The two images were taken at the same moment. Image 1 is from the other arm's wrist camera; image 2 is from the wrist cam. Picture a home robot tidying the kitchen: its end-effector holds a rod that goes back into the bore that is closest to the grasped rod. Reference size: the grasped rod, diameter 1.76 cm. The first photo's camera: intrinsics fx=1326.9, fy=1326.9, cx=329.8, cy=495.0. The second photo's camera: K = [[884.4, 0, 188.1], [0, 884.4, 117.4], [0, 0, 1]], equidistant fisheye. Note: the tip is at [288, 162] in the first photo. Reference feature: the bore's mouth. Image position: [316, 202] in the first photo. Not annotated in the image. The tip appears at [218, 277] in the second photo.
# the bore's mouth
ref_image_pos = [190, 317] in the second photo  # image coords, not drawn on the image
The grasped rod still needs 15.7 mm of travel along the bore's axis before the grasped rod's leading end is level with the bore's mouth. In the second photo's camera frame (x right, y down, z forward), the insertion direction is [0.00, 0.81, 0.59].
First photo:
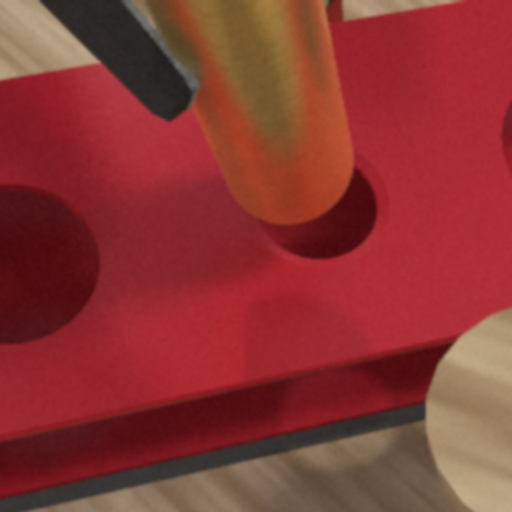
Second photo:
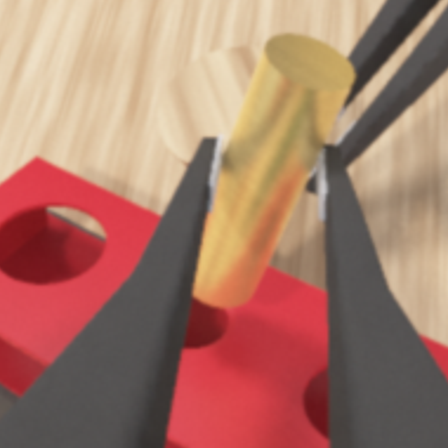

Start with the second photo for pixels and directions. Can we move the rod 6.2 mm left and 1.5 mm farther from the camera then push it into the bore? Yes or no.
No. Tilt the rod's tail end 15° left, pivoting on its tip. Then make that move, and guide it straight in.
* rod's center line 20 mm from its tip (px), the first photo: [267, 96]
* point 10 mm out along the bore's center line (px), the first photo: [323, 164]
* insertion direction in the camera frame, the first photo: [-0.10, 0.32, 0.94]
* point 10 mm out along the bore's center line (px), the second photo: [190, 289]
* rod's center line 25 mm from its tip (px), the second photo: [252, 198]
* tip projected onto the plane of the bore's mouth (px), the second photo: [216, 322]
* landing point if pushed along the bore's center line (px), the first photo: [281, 222]

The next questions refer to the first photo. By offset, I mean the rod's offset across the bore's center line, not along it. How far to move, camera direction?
4.3 mm away from the camera.

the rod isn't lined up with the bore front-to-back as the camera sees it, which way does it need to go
back, away from the camera
